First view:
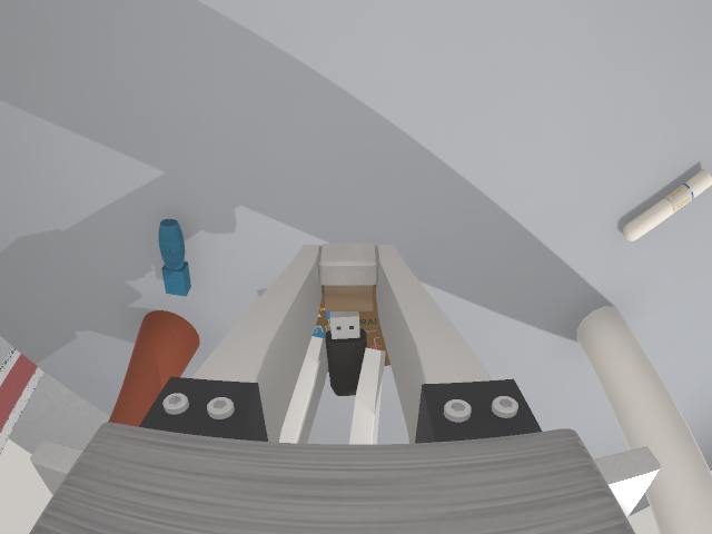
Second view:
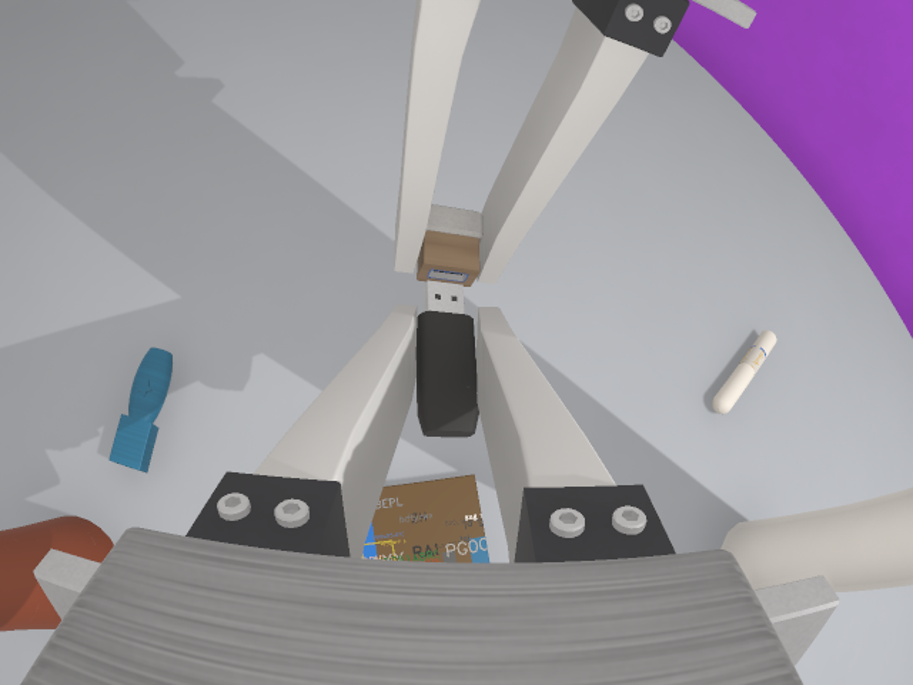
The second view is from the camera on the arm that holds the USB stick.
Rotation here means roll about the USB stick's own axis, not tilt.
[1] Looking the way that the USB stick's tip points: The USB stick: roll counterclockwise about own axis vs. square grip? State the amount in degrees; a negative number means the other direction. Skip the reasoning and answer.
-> -18
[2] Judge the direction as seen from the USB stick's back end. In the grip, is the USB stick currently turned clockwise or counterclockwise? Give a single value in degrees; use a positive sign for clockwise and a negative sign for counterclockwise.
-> 18
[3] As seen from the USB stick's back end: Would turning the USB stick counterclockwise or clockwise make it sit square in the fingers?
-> counterclockwise
